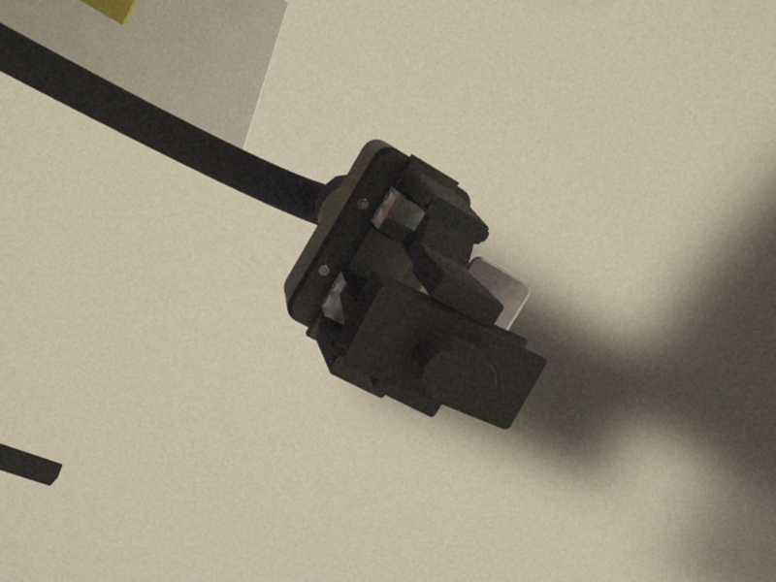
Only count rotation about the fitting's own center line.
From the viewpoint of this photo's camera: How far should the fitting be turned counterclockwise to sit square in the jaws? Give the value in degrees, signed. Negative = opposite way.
-4
